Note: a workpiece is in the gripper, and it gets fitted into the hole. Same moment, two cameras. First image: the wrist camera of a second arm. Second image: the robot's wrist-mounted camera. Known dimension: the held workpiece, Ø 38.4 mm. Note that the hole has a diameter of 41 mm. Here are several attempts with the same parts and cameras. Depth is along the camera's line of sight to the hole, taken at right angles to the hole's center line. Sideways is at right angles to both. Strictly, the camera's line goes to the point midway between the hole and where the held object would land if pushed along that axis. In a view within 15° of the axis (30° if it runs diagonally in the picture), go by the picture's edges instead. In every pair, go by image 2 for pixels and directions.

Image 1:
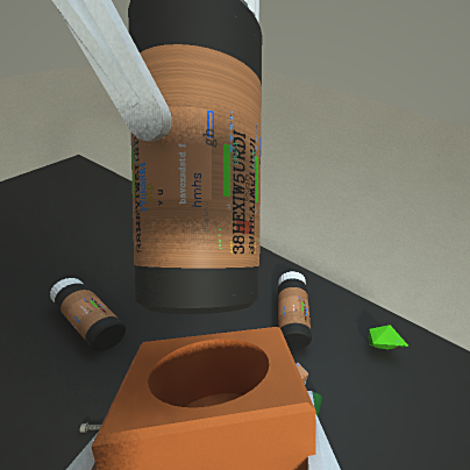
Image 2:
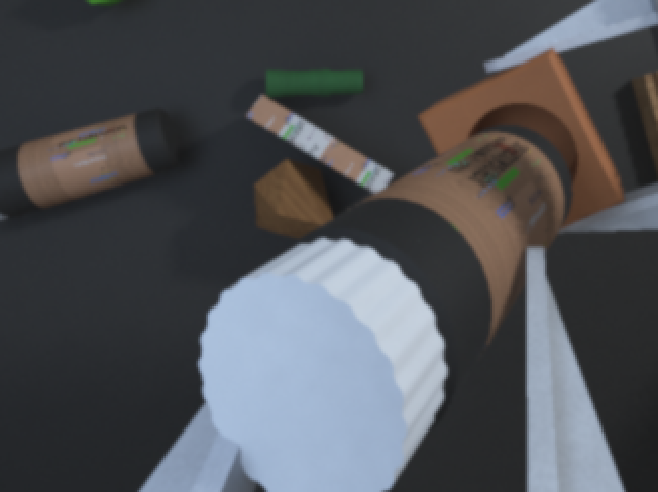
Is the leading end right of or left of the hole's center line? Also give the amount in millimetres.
Right, 0.8 mm

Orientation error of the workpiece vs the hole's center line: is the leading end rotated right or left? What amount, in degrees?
Right, 12°

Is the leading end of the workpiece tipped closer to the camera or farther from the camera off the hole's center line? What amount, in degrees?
Closer, 5°

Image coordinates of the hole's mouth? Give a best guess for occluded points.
(520, 159)

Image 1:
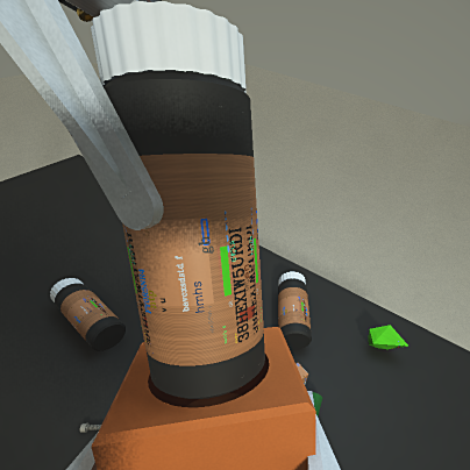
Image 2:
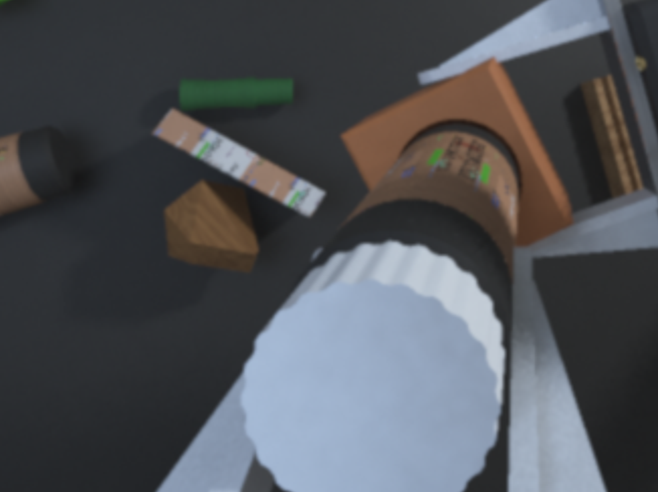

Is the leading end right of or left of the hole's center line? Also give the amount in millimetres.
0.0 mm

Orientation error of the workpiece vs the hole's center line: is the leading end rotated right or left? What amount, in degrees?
0°

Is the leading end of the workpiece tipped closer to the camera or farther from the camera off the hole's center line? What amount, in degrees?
0°

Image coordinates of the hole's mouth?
(457, 182)

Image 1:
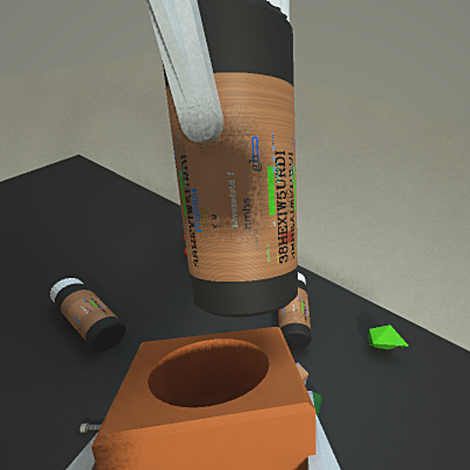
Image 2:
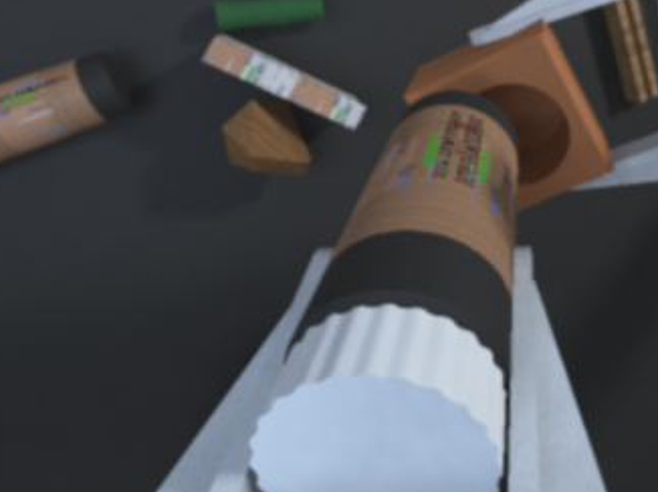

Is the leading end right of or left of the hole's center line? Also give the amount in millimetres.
Left, 18.0 mm

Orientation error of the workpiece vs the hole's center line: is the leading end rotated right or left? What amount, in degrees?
0°

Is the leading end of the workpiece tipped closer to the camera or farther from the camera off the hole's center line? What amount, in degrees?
0°

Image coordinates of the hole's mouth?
(512, 137)
